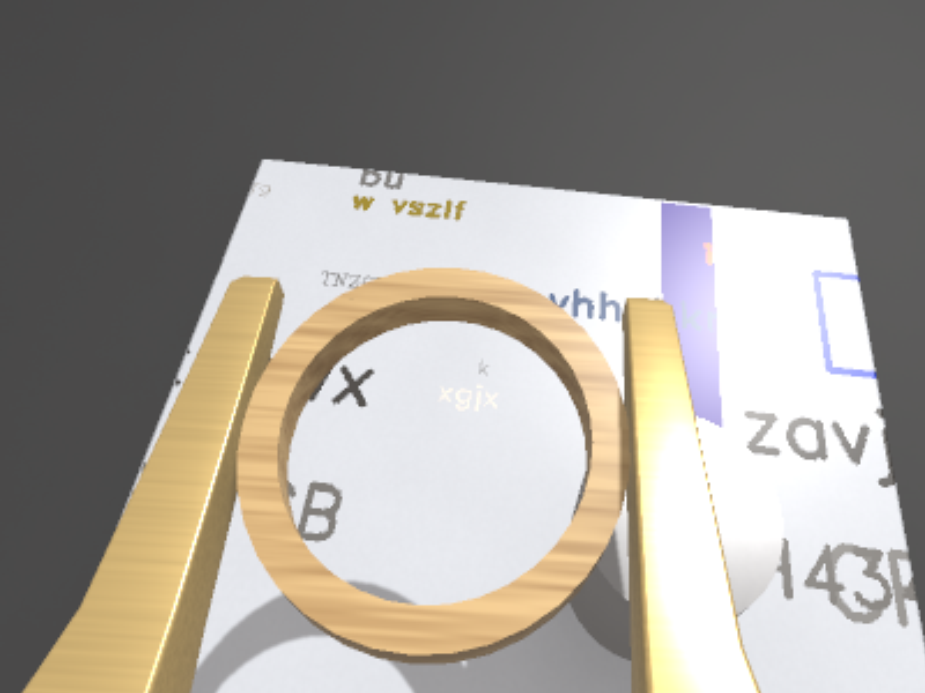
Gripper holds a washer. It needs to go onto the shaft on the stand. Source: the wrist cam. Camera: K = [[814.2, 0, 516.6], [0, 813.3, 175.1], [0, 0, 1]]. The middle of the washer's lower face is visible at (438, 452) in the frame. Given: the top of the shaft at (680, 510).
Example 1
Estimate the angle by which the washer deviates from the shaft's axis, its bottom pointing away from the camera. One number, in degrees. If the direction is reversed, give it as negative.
-0.3
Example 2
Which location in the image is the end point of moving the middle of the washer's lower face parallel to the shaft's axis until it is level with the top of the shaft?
(443, 490)
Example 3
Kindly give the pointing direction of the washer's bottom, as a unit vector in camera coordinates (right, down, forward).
[-0.04, 0.63, 0.78]
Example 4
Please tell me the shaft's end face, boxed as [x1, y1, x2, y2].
[580, 413, 783, 624]
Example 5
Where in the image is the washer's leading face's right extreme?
(619, 505)
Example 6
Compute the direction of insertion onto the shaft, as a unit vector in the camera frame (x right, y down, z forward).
[-0.03, 0.62, 0.78]
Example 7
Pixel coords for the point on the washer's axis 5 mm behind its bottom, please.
(436, 433)
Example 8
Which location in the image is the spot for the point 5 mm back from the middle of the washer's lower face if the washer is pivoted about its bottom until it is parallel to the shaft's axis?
(436, 433)
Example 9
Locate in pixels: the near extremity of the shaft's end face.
(665, 619)
